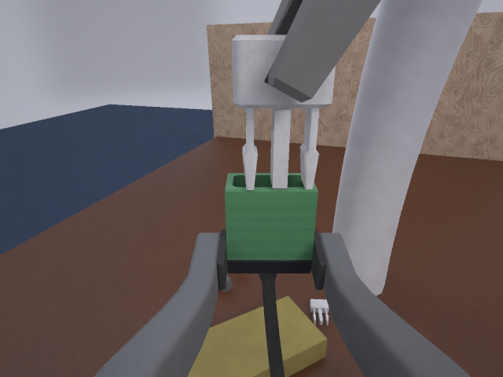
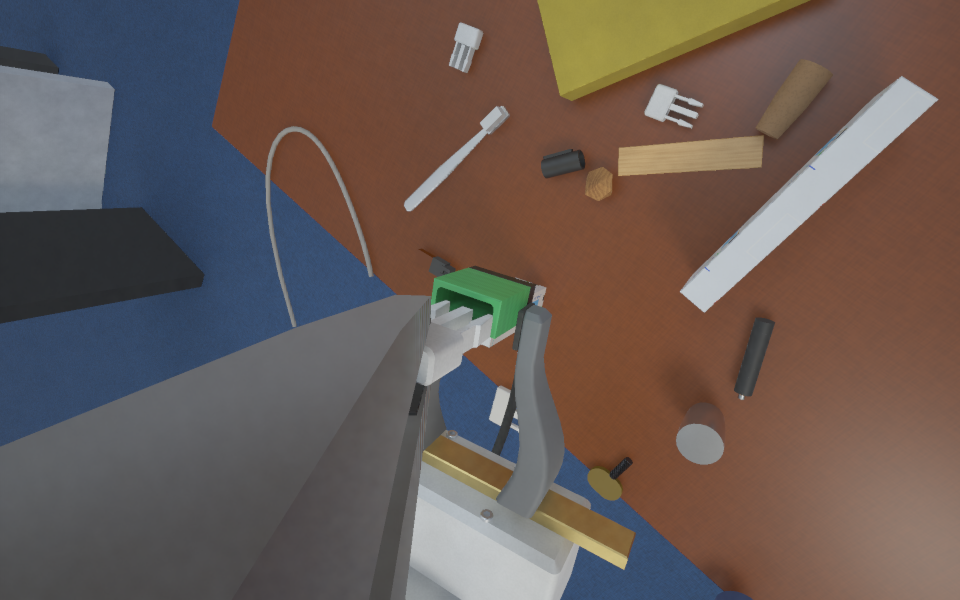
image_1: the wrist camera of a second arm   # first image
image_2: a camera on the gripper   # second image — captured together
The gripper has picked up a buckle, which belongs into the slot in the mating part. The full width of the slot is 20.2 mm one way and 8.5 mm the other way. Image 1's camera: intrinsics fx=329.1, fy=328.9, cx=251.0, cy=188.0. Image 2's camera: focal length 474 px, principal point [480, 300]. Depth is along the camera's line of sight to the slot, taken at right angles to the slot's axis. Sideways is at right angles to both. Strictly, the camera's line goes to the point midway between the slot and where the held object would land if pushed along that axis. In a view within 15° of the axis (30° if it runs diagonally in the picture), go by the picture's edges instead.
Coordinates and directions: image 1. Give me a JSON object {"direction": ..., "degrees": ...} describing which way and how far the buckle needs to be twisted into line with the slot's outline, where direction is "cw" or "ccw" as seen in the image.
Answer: {"direction": "cw", "degrees": 1.7}

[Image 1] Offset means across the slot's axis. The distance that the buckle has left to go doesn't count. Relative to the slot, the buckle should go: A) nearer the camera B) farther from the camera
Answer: B

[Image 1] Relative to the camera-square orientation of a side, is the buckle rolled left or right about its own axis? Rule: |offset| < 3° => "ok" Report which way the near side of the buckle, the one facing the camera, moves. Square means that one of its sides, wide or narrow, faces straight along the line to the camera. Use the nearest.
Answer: Right

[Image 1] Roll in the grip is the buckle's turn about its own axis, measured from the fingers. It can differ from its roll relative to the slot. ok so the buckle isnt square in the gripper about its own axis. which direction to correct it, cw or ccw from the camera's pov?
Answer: ccw

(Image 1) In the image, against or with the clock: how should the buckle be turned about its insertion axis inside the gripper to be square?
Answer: against the clock
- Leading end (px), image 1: [278, 184]
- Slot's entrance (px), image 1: [270, 180]
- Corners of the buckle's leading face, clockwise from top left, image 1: [246, 179], [307, 178], [312, 189], [246, 190]
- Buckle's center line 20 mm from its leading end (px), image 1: [281, 107]
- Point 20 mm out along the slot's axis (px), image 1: [272, 106]
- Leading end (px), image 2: [467, 318]
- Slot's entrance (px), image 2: [463, 308]
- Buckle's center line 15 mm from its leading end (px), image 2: [439, 332]
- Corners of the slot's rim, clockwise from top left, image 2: [437, 285], [494, 305], [489, 331], [434, 311]
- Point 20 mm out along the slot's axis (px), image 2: [425, 325]
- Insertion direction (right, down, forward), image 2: [0.48, -0.21, 0.85]
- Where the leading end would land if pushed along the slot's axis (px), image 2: [467, 318]
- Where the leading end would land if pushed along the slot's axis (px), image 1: [278, 184]

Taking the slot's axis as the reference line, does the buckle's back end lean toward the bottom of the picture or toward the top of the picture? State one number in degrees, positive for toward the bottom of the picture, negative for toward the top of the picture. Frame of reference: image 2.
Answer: 0.0

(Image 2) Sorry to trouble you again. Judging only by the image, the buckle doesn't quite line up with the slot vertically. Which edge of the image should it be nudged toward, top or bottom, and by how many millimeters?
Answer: Top, 3.4 mm
